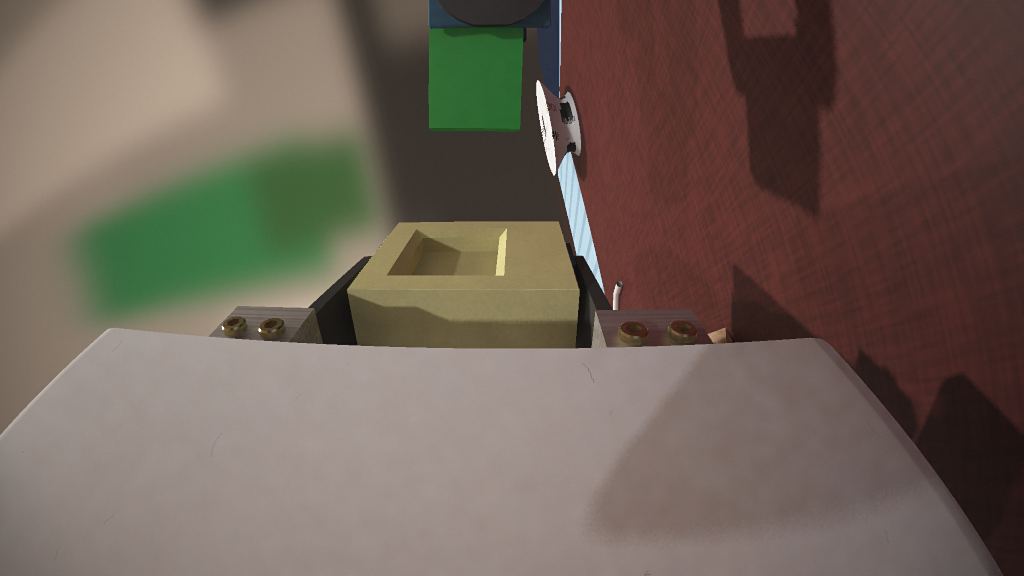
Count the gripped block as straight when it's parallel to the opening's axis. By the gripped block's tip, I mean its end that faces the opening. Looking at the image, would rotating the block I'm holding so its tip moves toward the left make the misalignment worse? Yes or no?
Yes
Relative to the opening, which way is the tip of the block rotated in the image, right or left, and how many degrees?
Left, 1.7 degrees
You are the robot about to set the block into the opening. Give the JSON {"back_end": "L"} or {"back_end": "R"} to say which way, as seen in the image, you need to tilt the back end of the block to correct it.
{"back_end": "L"}
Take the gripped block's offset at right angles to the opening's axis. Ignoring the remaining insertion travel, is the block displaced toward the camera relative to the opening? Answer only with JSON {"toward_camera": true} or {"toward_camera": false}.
{"toward_camera": false}
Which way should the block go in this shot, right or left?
It should go left.
